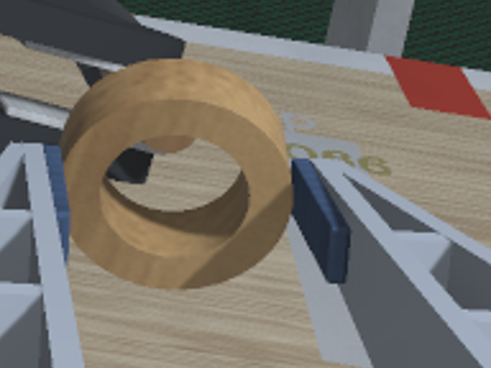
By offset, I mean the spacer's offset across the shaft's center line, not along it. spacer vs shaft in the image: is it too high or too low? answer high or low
low

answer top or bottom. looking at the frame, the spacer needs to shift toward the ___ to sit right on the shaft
top

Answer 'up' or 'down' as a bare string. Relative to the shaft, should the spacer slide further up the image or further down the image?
up

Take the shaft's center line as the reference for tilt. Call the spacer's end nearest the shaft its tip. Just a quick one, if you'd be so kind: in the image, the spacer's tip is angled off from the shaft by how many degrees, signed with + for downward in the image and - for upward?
-24.2°

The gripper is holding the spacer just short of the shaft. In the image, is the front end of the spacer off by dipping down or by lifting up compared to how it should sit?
up

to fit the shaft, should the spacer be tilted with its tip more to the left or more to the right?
left

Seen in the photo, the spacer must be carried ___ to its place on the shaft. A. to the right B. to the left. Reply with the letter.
A

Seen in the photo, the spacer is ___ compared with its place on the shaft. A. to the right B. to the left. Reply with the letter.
B
